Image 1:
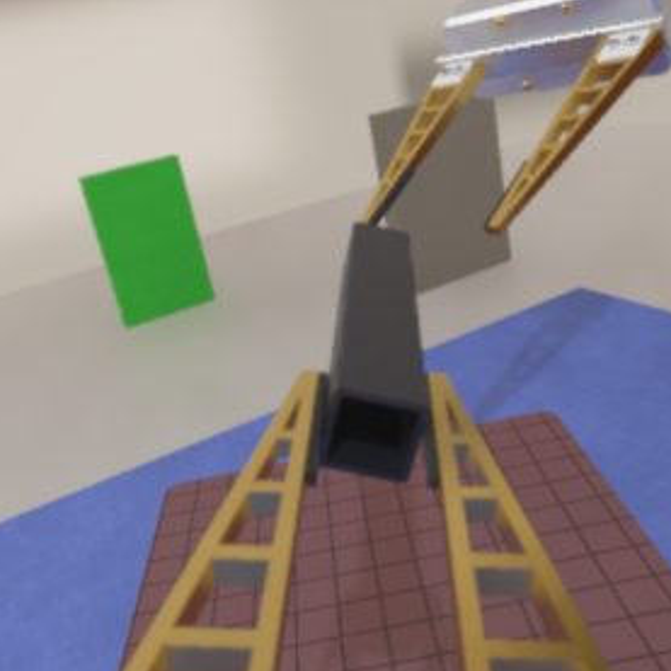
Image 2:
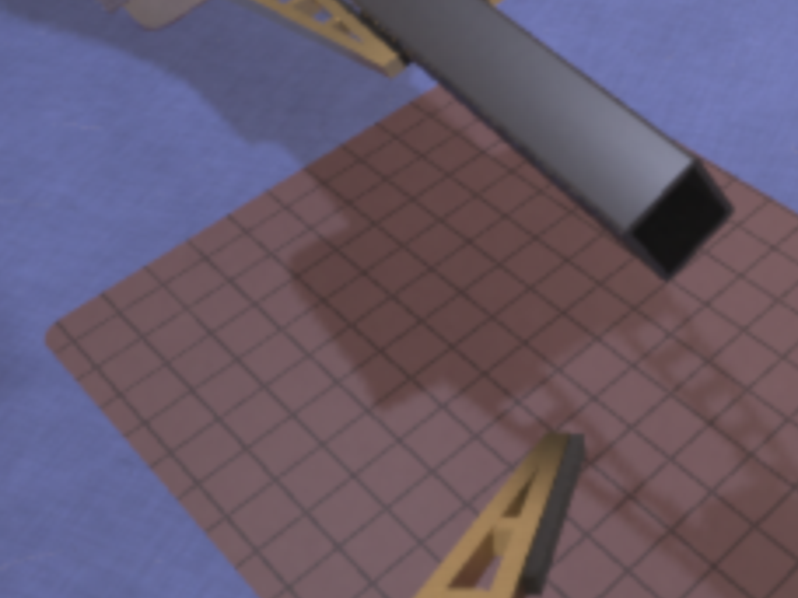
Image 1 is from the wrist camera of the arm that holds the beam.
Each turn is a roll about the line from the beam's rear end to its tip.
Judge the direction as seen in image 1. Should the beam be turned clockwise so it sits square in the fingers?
no
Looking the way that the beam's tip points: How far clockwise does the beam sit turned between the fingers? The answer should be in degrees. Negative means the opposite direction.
12
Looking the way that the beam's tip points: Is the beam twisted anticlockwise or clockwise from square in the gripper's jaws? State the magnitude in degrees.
clockwise, 12 degrees
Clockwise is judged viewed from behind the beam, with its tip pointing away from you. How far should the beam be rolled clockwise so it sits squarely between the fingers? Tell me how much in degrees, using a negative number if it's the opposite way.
-12
